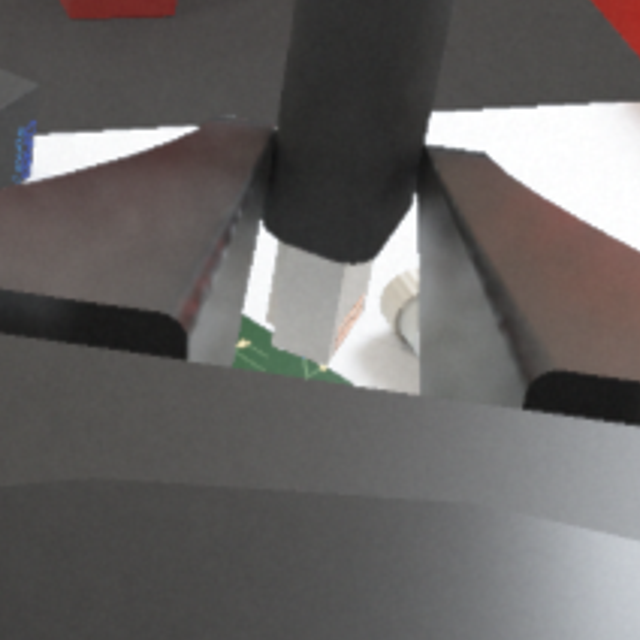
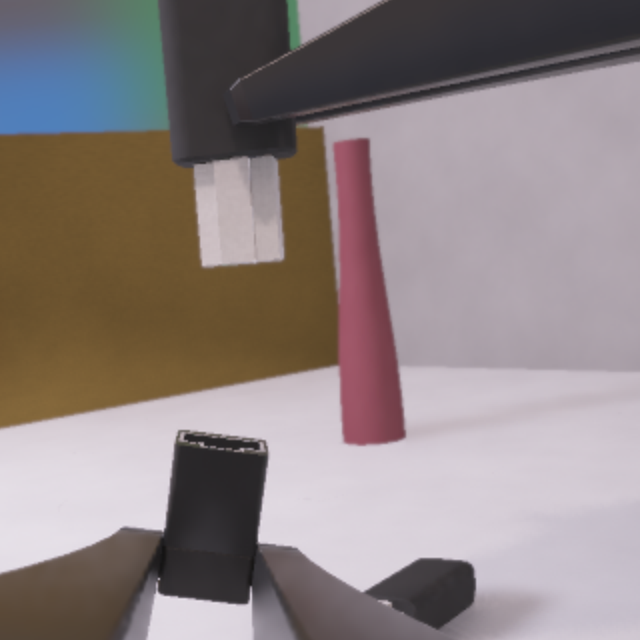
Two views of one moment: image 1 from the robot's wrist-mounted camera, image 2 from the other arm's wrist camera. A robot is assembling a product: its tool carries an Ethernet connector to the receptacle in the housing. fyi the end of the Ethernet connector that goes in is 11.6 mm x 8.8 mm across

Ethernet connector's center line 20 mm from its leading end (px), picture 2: x=233, y=125
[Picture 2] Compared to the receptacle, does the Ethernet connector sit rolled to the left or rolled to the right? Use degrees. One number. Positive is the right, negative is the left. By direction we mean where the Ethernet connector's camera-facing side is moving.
-8.8
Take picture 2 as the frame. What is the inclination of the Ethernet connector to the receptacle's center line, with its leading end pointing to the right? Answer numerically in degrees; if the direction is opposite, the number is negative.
11.9
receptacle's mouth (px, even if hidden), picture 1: x=309, y=486
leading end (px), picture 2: x=243, y=263
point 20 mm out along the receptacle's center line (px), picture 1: x=324, y=378
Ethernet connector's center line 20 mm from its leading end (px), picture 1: x=345, y=176
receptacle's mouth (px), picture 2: x=222, y=441
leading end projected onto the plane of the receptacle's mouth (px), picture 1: x=297, y=482
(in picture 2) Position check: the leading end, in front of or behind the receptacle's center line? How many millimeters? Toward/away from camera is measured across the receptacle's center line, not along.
2 mm in front
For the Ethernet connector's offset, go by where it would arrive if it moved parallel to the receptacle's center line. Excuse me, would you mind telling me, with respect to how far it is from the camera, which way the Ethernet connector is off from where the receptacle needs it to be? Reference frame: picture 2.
Too near the camera
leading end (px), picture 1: x=318, y=329
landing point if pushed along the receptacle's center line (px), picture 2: x=221, y=443
